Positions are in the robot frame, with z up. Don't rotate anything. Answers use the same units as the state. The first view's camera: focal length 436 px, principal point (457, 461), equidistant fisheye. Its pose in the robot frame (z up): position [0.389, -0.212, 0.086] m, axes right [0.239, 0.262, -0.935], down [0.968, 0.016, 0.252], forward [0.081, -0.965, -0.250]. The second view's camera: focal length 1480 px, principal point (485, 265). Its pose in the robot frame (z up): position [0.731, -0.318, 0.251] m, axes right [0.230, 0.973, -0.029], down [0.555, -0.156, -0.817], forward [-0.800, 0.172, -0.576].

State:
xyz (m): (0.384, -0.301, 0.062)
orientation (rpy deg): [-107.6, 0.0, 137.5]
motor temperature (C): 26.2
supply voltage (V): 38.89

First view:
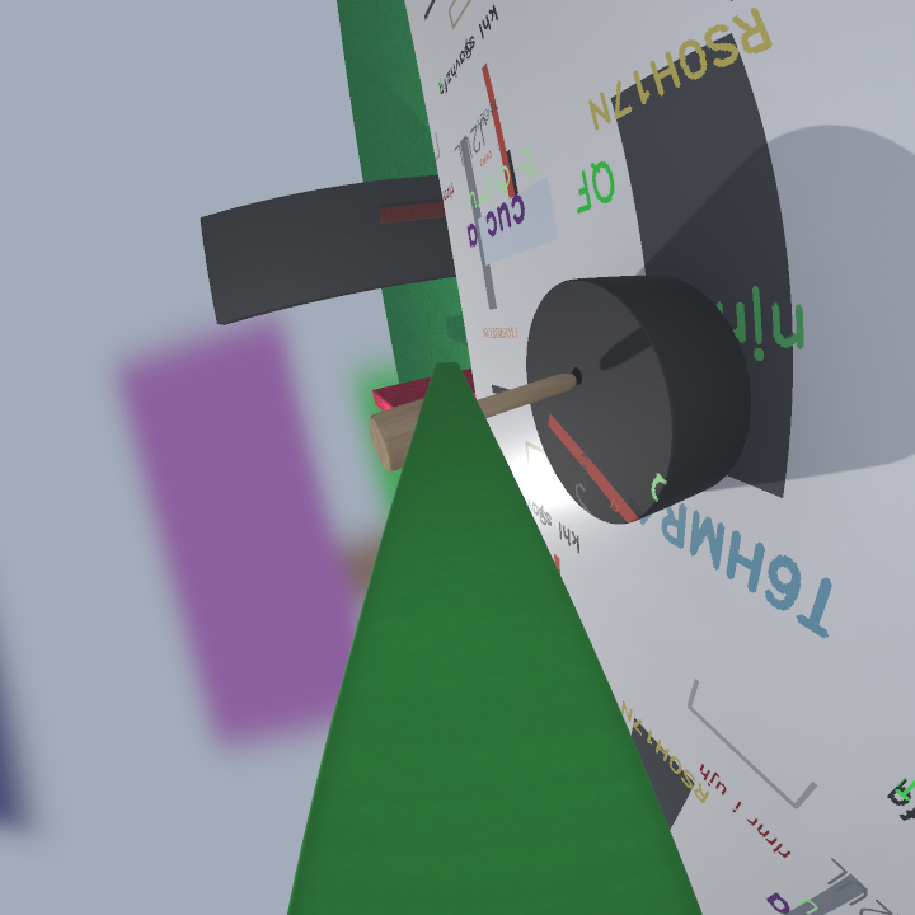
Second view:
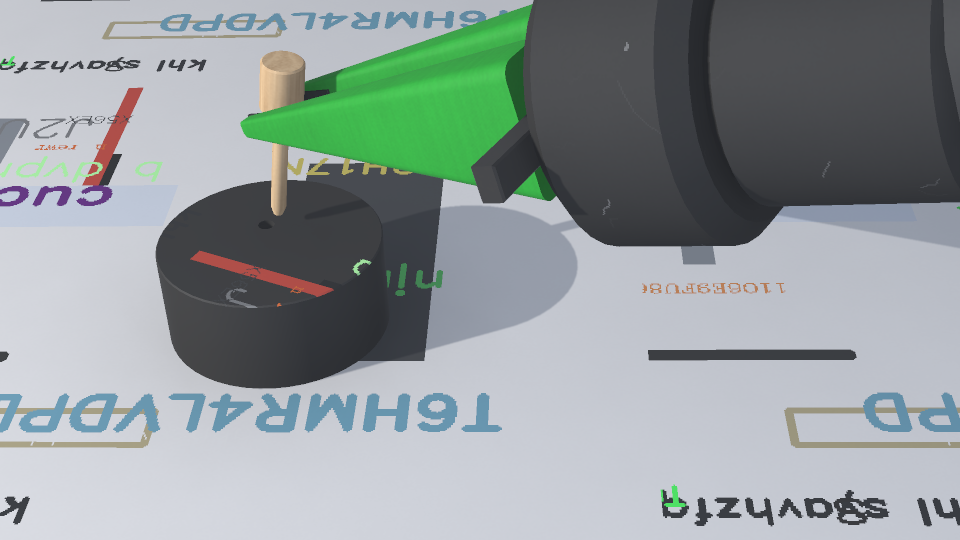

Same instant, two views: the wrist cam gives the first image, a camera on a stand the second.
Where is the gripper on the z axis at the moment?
0.062 m
